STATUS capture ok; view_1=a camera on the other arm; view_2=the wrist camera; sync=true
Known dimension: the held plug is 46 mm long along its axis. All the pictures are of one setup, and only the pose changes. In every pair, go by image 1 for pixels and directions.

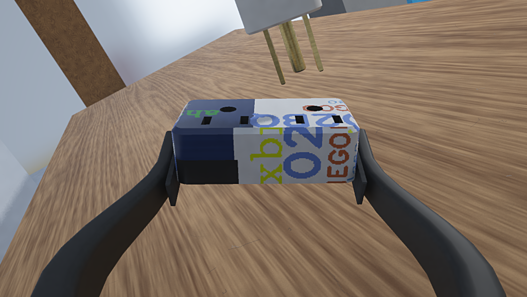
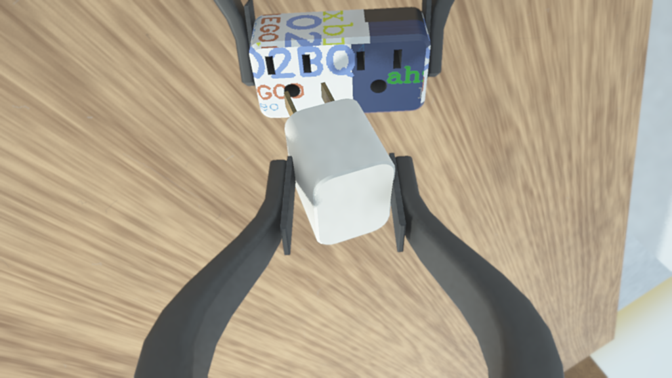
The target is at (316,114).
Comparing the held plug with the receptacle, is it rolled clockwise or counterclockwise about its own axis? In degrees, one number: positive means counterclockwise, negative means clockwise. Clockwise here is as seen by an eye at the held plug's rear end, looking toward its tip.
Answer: -1.1

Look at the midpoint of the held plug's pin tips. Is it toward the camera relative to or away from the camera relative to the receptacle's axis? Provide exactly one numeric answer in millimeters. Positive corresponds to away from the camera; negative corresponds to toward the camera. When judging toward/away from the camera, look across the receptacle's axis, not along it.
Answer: 1.3

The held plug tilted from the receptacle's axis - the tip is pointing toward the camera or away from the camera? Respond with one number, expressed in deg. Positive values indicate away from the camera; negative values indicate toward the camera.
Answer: -2.9
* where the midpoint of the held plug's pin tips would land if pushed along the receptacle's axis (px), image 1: (299,112)

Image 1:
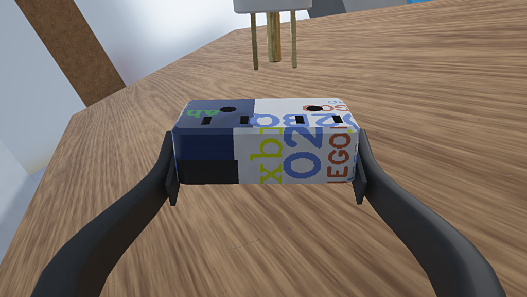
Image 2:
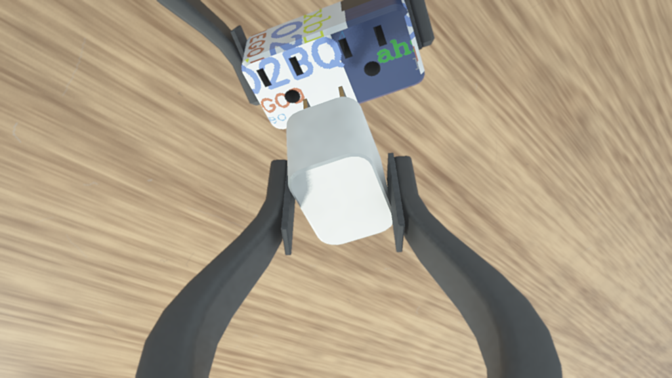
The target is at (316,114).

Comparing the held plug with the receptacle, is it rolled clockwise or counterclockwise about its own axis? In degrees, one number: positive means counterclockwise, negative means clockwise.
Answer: -0.9

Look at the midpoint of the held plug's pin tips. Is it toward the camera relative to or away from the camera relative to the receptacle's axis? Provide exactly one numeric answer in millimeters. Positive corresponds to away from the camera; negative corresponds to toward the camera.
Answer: 6.0

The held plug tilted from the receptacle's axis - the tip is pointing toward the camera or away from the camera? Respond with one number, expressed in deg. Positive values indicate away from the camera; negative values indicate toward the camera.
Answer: -2.3
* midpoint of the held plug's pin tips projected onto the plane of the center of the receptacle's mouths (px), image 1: (275,107)

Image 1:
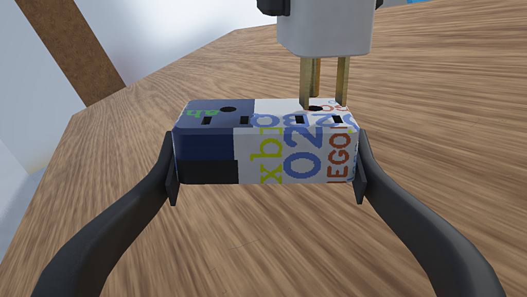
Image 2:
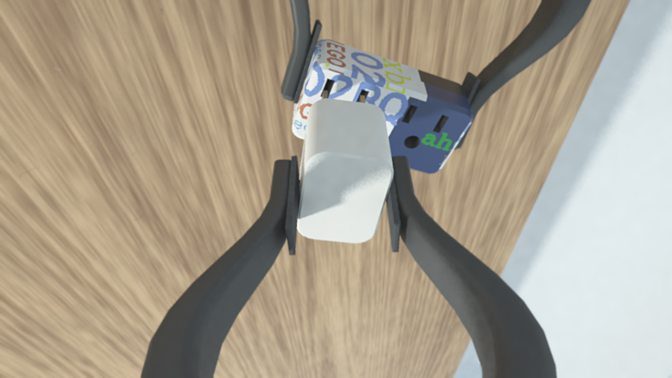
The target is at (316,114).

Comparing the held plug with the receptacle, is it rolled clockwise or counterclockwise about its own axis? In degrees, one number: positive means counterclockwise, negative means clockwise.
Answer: 10.9

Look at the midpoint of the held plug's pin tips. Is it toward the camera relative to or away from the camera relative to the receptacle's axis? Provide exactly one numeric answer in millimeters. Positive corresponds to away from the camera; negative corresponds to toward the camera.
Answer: -0.2

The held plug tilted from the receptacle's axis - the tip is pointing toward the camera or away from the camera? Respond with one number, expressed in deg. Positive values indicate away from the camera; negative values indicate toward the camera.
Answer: 0.0
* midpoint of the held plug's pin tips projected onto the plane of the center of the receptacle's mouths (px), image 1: (316,114)

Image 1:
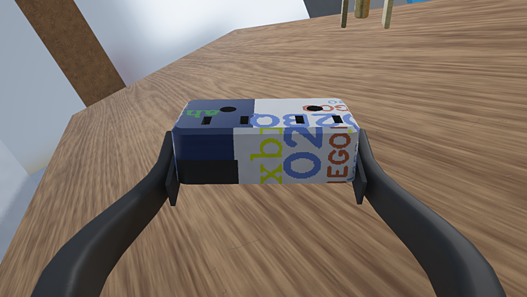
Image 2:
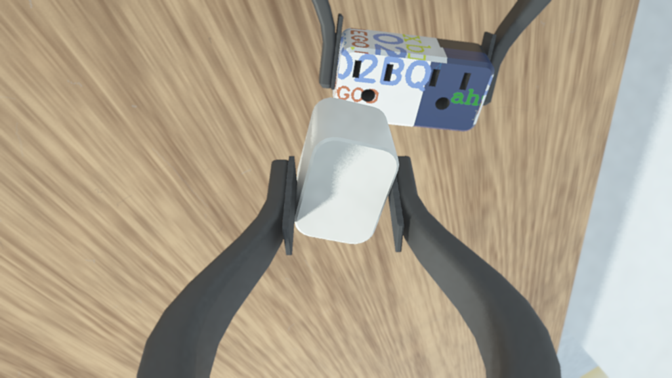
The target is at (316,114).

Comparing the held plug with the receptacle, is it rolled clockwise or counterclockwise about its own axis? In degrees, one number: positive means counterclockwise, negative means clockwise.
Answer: -7.5

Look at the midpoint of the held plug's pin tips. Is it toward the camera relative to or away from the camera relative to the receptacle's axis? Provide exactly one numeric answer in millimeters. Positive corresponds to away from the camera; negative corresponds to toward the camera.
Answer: 4.1

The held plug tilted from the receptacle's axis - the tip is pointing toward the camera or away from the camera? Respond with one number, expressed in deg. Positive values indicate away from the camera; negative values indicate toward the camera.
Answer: 6.7
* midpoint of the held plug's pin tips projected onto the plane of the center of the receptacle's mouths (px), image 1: (354,112)

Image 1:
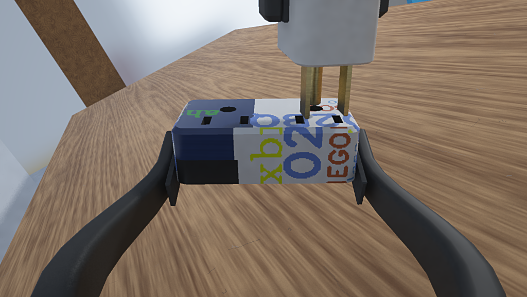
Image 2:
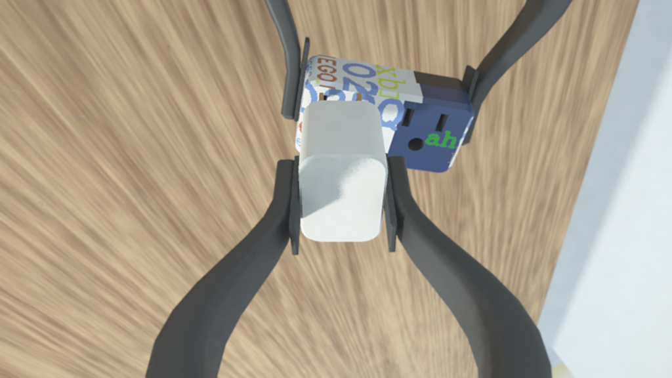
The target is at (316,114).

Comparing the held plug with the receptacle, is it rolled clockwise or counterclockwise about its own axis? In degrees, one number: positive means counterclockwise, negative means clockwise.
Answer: 9.8

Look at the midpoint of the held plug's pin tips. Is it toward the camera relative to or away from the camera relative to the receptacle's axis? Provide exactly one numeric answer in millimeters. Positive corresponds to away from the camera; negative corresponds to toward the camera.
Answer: -4.8

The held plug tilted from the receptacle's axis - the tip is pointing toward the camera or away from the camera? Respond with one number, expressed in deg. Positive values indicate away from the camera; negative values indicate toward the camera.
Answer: 0.0
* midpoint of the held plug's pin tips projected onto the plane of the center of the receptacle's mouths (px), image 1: (318,119)

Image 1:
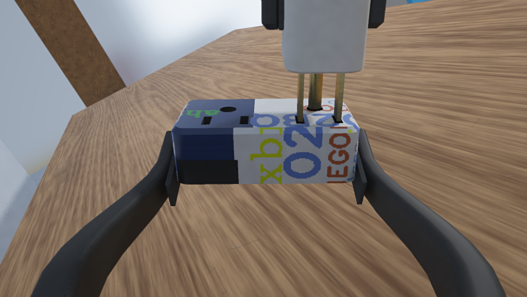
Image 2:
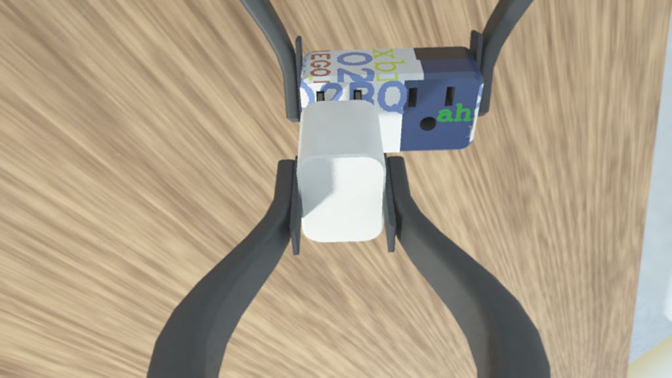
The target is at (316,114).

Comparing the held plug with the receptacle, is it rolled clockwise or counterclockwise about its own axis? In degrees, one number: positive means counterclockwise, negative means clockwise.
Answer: 0.0

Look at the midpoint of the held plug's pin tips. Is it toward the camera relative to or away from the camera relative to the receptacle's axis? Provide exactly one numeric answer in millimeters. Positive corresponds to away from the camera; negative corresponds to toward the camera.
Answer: 0.0

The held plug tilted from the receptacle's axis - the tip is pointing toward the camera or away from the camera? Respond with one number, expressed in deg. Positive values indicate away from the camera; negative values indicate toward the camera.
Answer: 0.0
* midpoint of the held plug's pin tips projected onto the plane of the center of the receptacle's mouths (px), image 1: (316,114)
